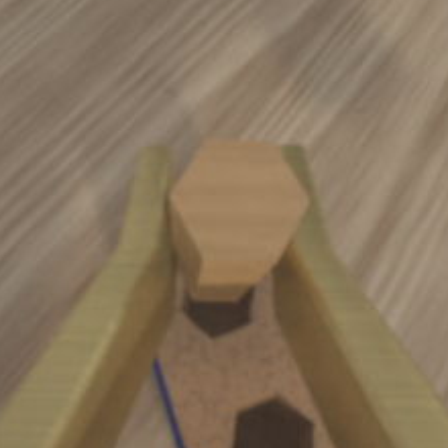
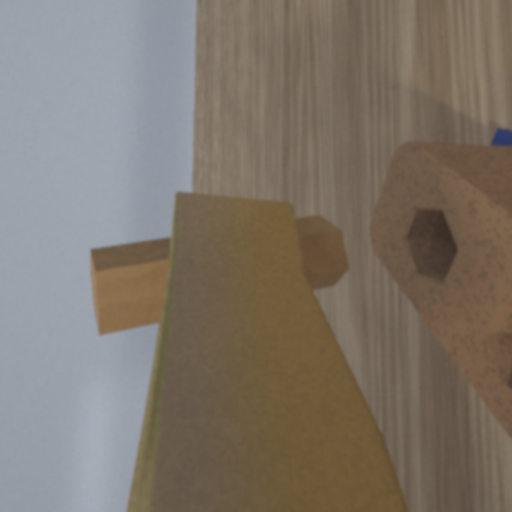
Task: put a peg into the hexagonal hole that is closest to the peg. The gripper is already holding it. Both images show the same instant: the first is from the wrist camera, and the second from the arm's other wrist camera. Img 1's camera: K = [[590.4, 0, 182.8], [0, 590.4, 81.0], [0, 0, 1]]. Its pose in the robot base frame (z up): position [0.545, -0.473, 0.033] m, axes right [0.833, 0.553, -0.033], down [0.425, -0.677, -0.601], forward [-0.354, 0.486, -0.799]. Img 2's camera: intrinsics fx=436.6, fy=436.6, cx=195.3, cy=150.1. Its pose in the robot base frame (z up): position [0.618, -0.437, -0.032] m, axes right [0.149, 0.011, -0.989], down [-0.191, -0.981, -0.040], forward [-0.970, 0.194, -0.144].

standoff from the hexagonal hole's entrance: 24.1 mm
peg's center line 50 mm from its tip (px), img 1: [239, 198]
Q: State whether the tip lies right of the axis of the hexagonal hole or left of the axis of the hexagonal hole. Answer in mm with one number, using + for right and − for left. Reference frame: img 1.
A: -0.9
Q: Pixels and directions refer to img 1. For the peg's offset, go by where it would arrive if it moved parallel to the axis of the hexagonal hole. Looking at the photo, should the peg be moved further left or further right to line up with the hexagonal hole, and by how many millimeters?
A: Further right, 0.9 mm
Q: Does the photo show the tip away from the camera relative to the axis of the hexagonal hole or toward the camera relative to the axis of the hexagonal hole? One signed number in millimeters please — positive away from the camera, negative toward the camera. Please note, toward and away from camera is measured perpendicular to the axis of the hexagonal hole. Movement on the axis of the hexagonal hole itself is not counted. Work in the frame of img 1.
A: -1.3
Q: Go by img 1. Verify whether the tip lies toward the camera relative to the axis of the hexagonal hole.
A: yes
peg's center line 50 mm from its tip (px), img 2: [94, 291]
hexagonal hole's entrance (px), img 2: [427, 243]
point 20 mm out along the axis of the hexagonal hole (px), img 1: [219, 264]
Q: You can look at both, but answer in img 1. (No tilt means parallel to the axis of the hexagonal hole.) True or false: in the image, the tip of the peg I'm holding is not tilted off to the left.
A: False
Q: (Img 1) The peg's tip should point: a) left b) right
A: b
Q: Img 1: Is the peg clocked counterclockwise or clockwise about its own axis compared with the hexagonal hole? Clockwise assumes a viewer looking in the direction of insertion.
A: clockwise
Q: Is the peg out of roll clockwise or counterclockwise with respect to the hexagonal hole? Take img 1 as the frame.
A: clockwise
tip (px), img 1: [214, 263]
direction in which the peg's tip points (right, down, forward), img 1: [-0.01, 0.42, 0.91]
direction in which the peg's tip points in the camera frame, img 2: [0.95, -0.08, 0.31]
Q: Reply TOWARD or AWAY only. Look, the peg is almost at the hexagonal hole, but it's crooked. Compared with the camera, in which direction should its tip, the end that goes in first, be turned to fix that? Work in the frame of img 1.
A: TOWARD
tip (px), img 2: [327, 249]
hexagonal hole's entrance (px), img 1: [218, 296]
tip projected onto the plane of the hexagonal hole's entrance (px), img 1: [213, 302]
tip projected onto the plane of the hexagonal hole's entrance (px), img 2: [427, 250]
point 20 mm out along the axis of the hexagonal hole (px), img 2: [344, 242]
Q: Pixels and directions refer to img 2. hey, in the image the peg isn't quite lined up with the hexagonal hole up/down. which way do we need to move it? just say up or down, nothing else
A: up
